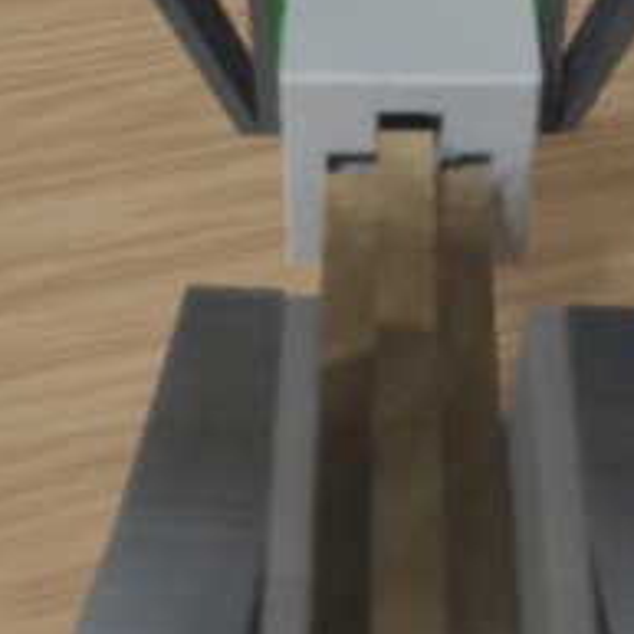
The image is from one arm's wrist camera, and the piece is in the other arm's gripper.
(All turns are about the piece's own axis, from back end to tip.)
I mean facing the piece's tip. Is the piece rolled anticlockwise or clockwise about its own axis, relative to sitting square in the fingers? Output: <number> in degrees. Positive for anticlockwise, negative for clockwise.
-6

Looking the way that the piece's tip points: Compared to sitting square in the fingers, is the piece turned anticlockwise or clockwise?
anticlockwise

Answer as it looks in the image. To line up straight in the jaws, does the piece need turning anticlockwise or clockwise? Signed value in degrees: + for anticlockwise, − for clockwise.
-6

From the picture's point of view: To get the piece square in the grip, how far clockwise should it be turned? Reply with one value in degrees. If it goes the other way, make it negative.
6
